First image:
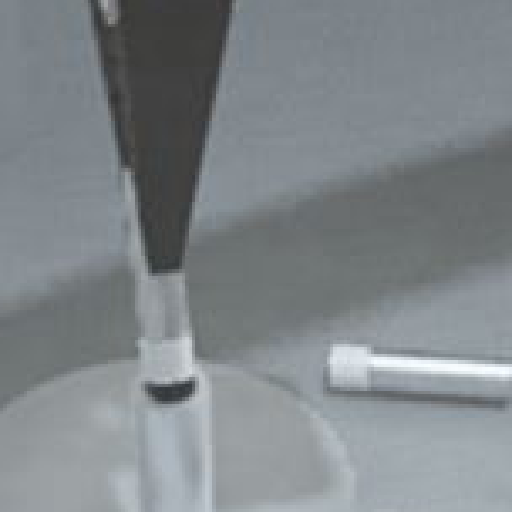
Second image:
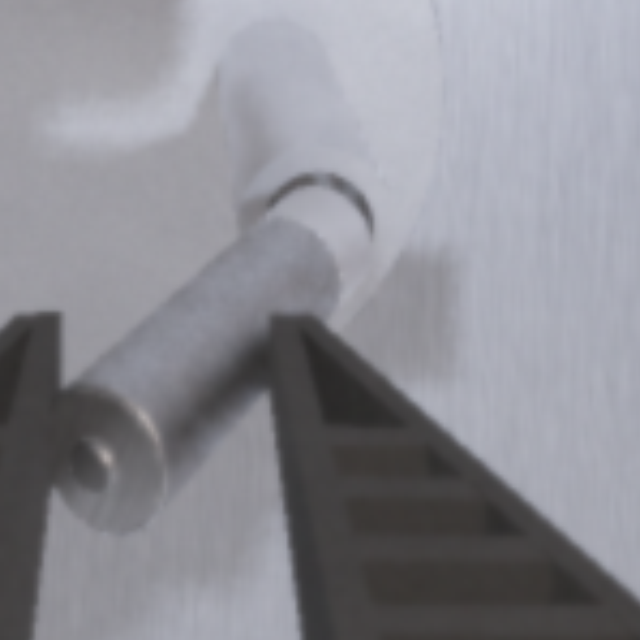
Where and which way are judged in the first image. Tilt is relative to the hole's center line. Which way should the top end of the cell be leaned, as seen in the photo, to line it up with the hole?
Right
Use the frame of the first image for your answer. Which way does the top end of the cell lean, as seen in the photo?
Left
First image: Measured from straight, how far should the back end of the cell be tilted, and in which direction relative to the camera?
27.3°, toward the camera
